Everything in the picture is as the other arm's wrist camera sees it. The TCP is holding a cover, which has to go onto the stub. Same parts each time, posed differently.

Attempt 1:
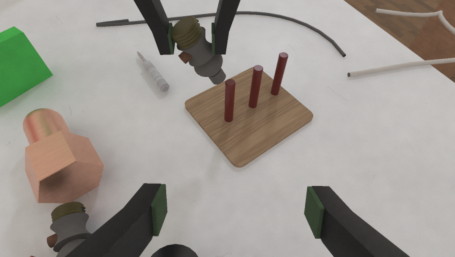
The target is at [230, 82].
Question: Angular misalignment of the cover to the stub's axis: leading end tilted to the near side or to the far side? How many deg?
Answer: 0.5 degrees to the near side

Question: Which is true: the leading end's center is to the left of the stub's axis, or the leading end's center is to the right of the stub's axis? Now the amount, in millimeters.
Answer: 9.5 mm left

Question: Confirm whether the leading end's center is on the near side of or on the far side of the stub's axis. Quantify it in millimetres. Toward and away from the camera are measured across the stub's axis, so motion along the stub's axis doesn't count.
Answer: 0.7 mm to the near side

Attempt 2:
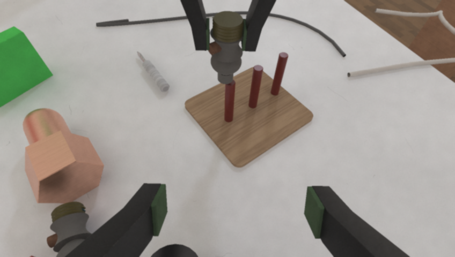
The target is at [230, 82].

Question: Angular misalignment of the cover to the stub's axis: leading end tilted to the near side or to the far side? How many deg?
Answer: 0.1 degrees to the near side

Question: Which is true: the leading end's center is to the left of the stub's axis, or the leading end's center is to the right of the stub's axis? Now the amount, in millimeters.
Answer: 4.4 mm left

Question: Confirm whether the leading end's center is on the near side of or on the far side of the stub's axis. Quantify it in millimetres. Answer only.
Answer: 0.4 mm to the near side

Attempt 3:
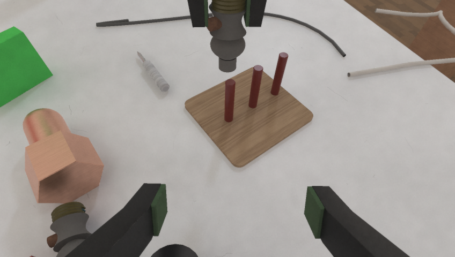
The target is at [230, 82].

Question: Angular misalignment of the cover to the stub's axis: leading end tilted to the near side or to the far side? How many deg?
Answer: 8.9 degrees to the near side

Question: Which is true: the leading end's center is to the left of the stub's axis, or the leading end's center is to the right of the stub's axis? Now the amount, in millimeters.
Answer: 2.7 mm left

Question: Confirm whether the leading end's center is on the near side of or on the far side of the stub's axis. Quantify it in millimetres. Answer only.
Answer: 12.8 mm to the near side
